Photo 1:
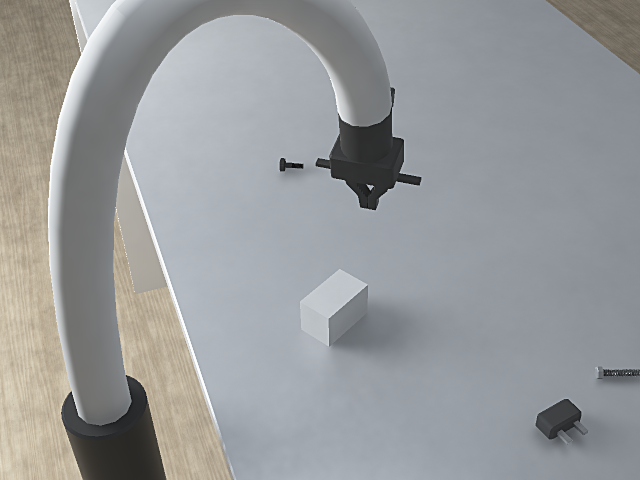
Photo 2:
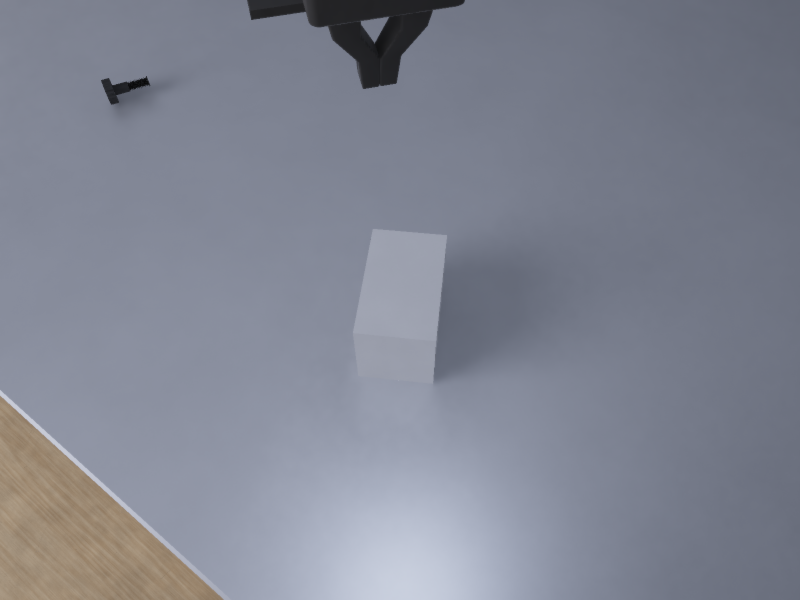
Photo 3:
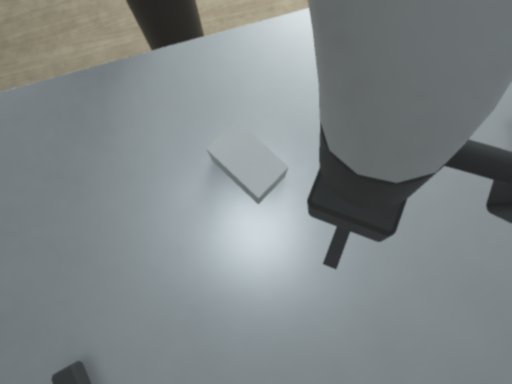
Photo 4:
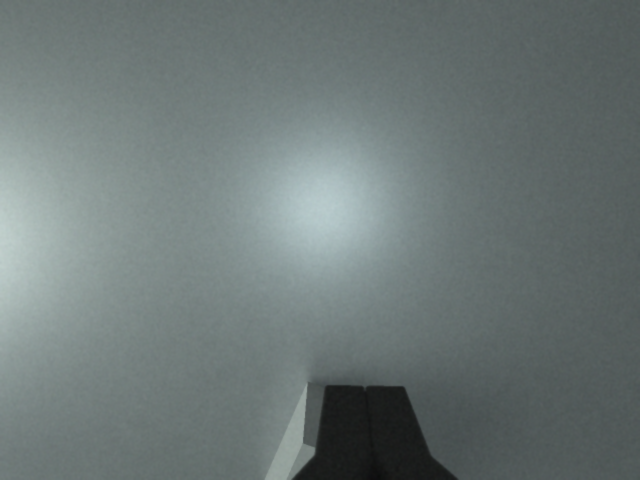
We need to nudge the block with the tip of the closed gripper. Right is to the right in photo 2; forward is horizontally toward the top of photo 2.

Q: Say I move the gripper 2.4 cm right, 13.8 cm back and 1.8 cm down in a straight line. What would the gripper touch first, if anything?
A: Nothing
